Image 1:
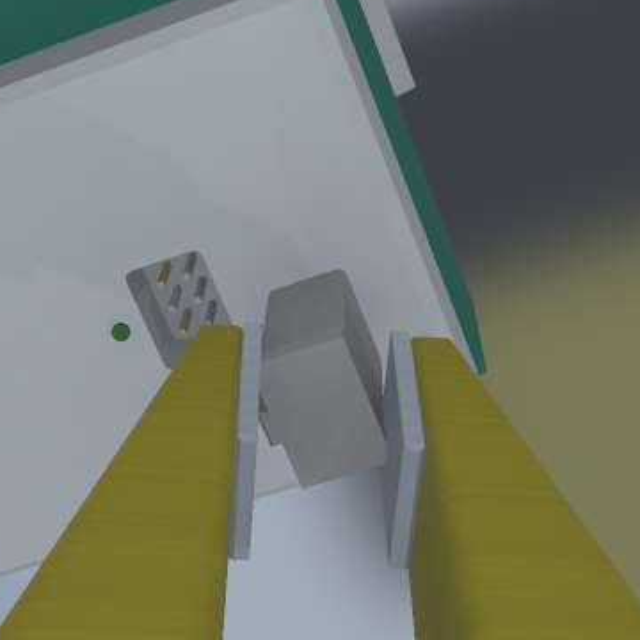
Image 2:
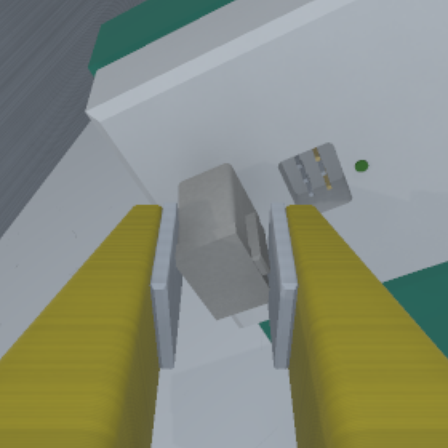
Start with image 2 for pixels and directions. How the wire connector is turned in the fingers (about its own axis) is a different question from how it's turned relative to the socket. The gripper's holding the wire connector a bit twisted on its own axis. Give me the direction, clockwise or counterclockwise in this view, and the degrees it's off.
Counterclockwise, 25°
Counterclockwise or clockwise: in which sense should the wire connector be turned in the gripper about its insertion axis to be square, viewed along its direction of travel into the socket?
Clockwise
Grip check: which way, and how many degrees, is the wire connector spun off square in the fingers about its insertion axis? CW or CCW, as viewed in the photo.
CCW 25°
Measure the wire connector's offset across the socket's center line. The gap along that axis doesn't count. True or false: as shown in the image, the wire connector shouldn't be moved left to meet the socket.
True
